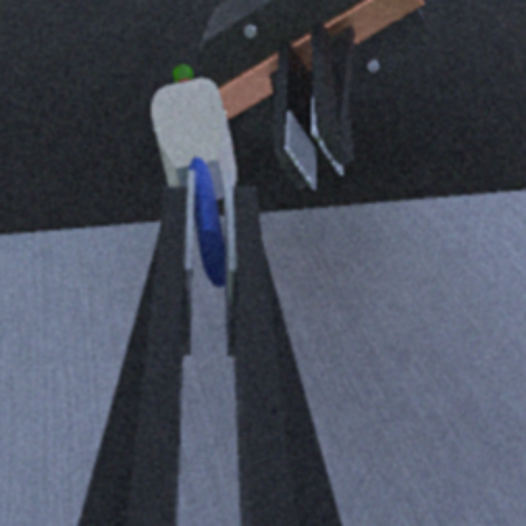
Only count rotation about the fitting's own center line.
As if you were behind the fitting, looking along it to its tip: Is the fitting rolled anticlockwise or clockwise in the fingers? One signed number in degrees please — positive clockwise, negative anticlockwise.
-12
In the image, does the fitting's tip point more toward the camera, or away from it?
Away
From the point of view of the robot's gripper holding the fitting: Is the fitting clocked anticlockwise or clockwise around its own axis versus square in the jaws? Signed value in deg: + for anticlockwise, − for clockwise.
+12
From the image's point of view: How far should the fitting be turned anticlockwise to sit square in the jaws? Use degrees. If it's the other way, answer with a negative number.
-12
